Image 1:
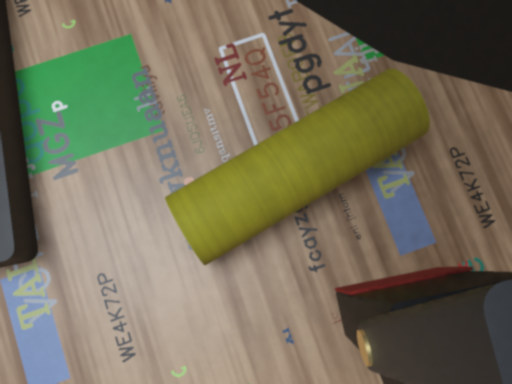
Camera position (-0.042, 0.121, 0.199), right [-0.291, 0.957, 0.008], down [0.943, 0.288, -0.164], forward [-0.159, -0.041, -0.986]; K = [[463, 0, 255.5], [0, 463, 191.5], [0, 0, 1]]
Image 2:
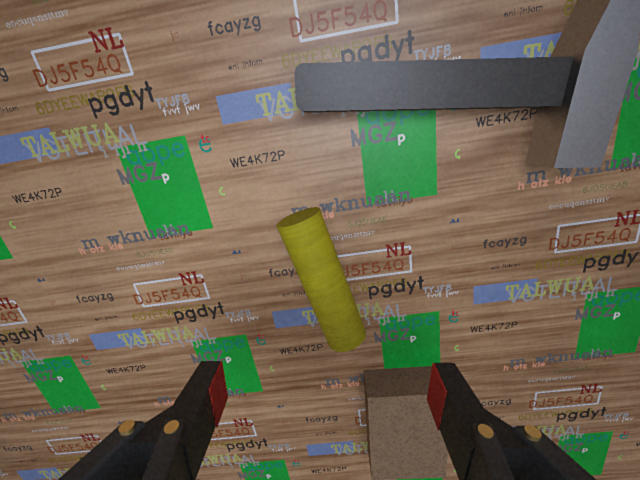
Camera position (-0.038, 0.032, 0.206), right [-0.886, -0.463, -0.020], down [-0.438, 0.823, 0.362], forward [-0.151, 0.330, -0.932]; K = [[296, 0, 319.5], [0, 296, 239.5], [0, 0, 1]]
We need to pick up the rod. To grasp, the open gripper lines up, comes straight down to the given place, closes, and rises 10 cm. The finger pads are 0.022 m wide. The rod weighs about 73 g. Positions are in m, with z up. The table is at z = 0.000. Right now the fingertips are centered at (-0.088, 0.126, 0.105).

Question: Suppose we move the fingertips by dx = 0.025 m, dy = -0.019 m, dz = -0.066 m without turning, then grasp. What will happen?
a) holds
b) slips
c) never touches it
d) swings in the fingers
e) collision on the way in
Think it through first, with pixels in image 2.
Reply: Open fingertips: (231, 259) and (378, 259)
Their height above the table: 0.039 m
Way in: clear.
Between the pads: nothing. They close 0.008 m short of it.
Answer: c
